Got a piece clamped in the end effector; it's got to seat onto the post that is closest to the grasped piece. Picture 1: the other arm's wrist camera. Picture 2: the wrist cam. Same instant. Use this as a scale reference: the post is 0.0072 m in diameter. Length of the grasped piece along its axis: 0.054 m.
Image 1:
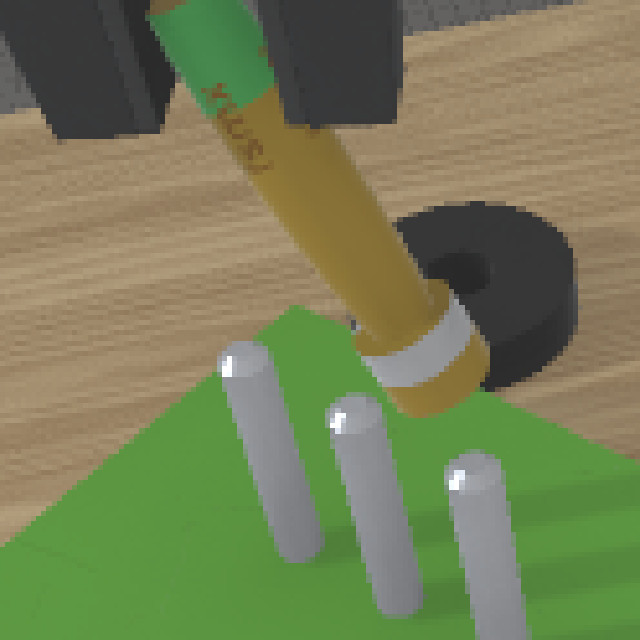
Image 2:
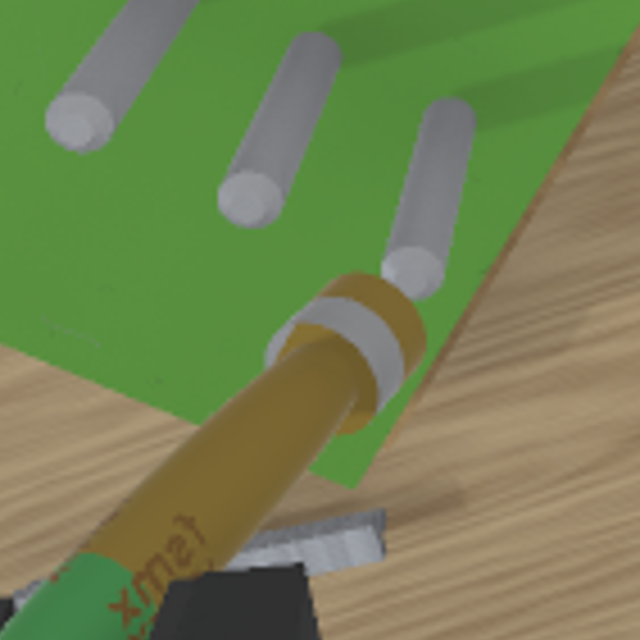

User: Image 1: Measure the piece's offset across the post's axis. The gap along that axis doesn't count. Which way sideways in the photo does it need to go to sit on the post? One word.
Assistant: right

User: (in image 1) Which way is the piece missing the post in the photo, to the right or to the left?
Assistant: It's missing it to the left.

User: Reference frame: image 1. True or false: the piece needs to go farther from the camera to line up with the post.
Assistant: False

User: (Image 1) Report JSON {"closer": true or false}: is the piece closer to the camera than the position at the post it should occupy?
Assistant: {"closer": false}

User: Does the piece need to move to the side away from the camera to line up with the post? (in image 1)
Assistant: No

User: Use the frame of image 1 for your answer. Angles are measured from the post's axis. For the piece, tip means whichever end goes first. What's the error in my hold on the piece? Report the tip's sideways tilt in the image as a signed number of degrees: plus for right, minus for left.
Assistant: 20°

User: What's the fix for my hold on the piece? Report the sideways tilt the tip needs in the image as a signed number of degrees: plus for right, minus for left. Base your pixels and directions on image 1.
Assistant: -20°

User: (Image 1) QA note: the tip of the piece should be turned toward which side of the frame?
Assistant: Left

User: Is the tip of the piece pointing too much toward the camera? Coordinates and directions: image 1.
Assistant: Yes
